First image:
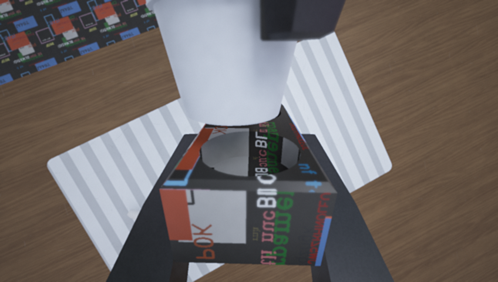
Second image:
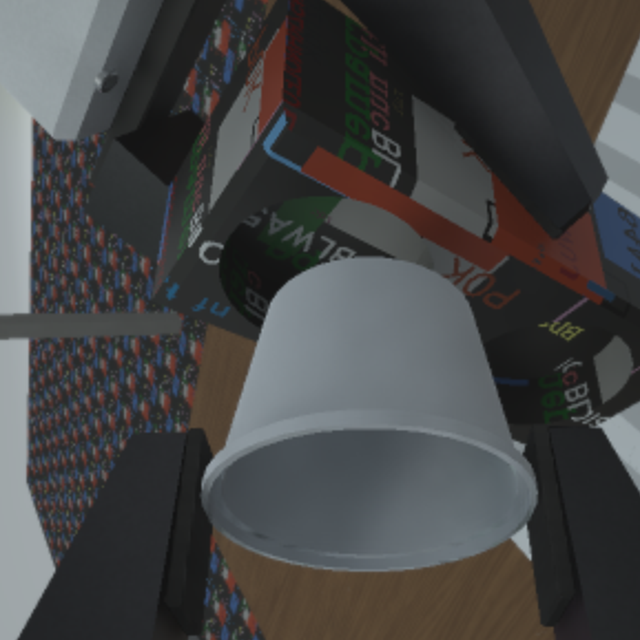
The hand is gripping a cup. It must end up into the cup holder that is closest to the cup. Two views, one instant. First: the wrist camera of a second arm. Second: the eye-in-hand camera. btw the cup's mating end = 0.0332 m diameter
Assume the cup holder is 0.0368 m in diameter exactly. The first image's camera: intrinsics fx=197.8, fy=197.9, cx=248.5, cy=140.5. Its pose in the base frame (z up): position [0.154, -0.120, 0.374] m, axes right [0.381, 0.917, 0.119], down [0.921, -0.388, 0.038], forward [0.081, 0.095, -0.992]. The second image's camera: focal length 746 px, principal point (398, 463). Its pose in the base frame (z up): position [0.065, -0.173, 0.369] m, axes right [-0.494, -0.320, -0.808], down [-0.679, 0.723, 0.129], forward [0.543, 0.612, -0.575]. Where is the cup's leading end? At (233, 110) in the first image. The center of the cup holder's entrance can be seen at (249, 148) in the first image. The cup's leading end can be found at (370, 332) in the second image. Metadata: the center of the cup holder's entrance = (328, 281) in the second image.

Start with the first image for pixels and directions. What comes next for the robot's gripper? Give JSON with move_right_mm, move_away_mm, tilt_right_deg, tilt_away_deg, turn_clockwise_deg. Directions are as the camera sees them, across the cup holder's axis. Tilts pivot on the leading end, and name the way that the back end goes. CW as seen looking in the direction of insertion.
{"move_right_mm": 6.1, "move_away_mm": -4.5, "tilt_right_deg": 0, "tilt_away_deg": 1, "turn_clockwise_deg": 0}
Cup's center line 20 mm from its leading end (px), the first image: (231, 49)
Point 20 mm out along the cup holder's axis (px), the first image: (250, 94)
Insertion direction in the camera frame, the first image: [-0.01, 0.92, 0.40]
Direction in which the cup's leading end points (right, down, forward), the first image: [-0.01, 0.91, 0.41]
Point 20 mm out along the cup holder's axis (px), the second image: (327, 376)
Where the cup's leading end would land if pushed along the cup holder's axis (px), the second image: (369, 269)
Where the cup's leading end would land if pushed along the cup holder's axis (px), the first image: (233, 143)
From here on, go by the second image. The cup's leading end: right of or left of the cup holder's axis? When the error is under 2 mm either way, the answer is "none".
Right
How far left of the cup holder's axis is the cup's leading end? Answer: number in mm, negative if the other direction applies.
-6.9
